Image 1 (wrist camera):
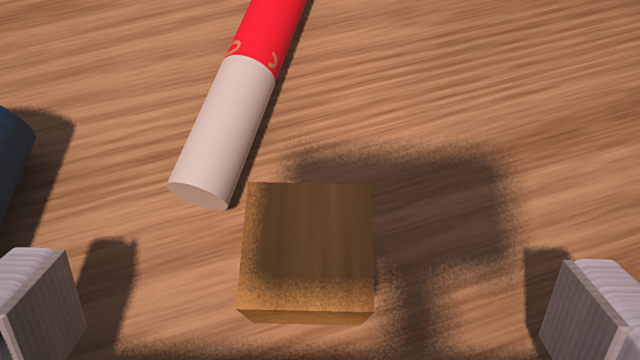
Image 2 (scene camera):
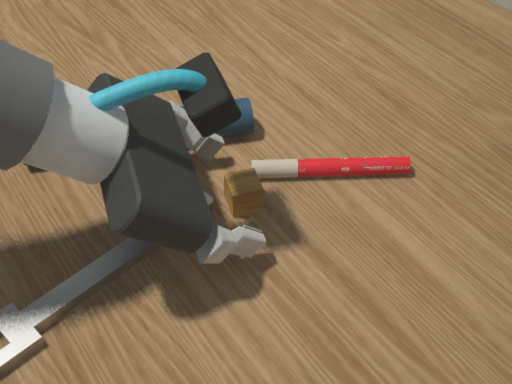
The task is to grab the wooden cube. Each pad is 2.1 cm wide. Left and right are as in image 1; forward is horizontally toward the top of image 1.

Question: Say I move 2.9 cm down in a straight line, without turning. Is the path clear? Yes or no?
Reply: No
